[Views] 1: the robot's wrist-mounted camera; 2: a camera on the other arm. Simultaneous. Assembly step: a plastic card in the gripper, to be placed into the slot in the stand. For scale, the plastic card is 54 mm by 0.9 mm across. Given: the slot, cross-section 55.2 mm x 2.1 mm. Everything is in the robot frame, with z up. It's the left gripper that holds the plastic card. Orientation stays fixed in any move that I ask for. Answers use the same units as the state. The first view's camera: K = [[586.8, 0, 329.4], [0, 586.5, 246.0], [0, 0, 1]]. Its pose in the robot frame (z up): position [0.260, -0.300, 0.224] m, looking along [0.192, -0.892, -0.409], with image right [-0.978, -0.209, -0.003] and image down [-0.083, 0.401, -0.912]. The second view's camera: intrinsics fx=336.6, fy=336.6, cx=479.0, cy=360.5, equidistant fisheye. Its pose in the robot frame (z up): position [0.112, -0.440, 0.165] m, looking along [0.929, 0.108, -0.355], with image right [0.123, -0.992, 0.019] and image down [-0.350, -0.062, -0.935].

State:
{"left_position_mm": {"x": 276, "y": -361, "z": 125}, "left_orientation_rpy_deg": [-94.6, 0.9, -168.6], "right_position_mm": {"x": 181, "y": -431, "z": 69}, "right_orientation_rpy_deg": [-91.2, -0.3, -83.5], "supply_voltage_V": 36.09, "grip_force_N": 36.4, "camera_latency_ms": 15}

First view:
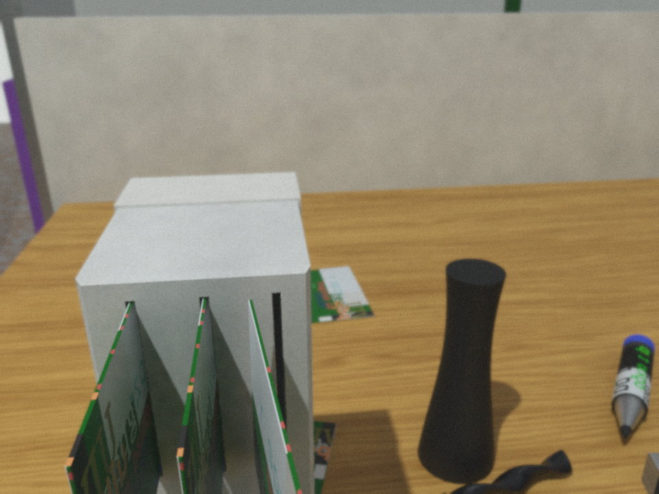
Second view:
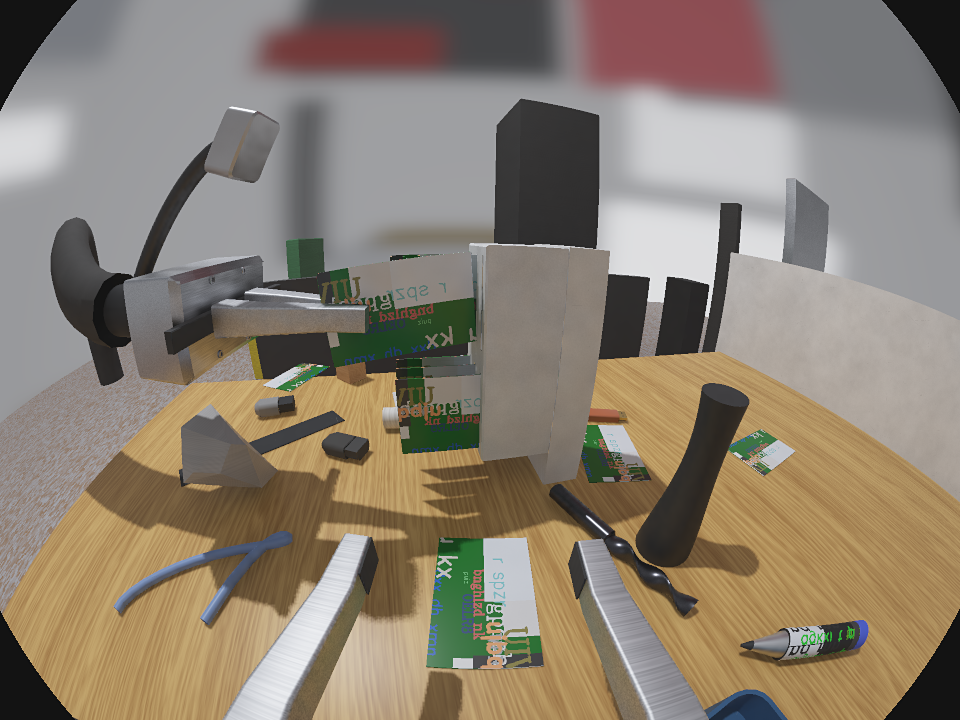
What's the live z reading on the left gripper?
125 mm
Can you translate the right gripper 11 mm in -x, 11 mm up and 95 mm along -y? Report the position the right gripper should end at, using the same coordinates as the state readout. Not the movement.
{"x": 170, "y": -526, "z": 80}
